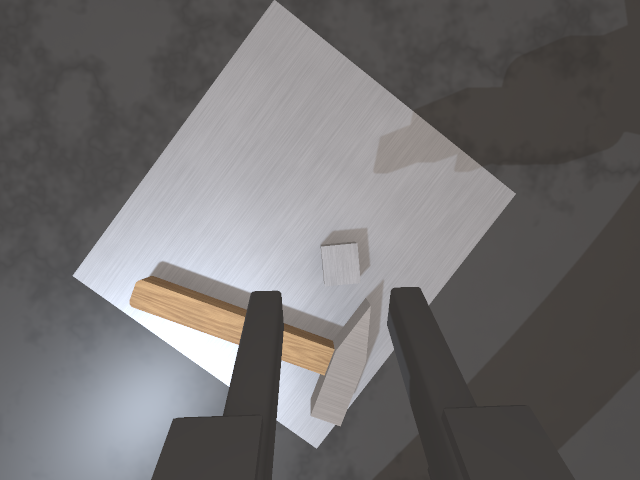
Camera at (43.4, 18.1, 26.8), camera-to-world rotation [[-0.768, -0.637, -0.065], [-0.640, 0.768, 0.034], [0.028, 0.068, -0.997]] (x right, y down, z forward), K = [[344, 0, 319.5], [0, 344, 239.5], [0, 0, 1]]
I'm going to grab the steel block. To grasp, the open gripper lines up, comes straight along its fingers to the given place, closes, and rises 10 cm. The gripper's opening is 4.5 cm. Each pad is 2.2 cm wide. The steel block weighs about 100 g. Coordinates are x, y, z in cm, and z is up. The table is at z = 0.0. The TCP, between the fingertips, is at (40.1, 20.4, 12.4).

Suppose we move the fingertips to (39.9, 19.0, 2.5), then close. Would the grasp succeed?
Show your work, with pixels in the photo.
Open fingertips: (308, 258) and (371, 257)
Their height above the table: 2.5 cm
Way in: clear.
Between the pads: nothing. They close 0.4 cm short of it.
Answer: No.

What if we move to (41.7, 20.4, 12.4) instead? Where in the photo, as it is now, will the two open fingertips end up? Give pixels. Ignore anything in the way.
(251, 285) and (358, 282)

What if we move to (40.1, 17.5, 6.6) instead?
(321, 247) and (397, 245)

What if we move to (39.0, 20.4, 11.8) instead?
(301, 320) and (402, 317)

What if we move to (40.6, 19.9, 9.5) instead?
(284, 281) and (372, 278)
